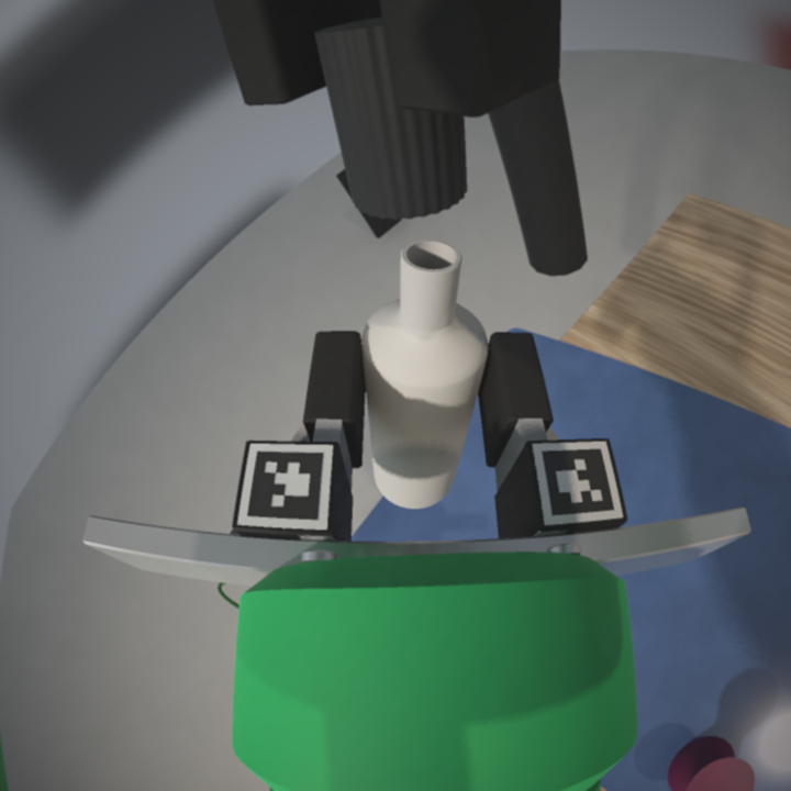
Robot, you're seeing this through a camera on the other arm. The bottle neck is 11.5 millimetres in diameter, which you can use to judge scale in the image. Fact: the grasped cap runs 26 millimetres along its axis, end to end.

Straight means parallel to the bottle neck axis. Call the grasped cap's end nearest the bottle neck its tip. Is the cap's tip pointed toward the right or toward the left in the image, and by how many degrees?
Toward the right, 7°
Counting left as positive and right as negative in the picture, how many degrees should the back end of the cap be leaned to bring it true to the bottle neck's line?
-7°
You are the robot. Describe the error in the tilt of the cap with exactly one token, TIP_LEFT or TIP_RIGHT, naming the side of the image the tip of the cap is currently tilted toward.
TIP_RIGHT
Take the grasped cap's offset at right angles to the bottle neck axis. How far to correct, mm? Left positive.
-4 mm
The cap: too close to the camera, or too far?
Too close
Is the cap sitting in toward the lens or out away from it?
in
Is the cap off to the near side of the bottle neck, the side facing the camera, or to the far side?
near
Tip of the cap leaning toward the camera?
No
